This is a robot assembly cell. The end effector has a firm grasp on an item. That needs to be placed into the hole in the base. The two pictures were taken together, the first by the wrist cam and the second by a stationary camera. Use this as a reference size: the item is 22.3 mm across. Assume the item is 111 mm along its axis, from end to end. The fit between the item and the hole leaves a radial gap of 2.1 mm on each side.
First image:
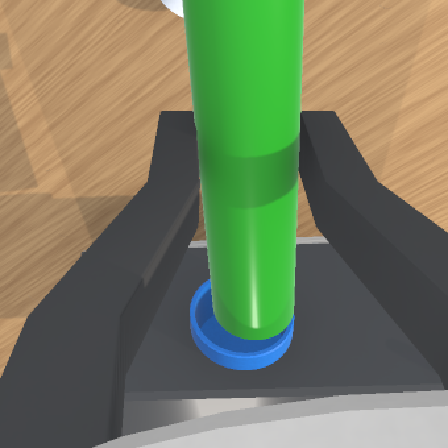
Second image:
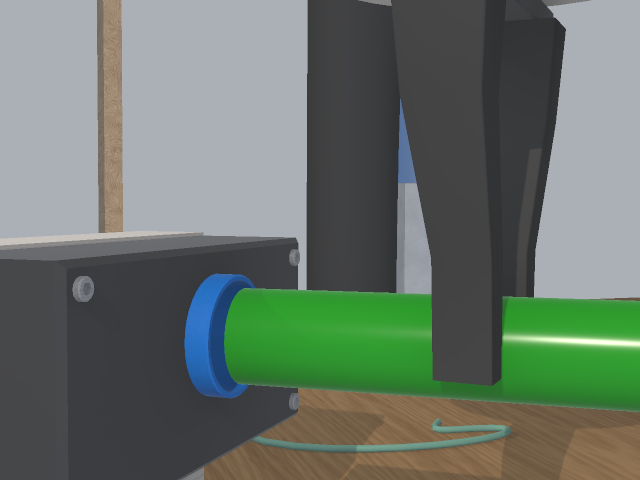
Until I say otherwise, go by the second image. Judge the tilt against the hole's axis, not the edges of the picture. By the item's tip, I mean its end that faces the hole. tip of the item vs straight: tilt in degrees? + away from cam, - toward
-3°

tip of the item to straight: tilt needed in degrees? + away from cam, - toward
+3°

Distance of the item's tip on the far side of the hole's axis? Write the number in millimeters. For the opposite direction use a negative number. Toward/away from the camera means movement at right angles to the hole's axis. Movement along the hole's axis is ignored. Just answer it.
-3.1

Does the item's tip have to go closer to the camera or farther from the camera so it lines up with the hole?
Farther

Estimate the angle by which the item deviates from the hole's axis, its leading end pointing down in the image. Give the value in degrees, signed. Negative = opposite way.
1

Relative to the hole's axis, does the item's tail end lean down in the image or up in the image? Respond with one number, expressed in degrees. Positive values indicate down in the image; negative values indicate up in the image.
-1
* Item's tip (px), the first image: [253, 304]
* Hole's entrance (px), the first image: [241, 310]
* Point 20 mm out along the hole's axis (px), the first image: [243, 262]
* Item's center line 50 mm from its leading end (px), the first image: [248, 164]
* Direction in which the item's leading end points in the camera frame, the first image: [0.11, 0.81, 0.57]
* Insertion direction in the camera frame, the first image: [0.05, 0.82, 0.57]
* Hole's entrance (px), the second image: [237, 336]
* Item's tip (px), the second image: [244, 335]
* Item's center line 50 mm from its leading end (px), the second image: [458, 346]
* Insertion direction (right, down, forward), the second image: [-0.93, -0.02, 0.37]
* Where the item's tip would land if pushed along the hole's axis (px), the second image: [231, 335]
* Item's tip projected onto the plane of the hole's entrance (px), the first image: [252, 312]

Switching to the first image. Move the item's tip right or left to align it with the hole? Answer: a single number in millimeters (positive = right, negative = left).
-3.1
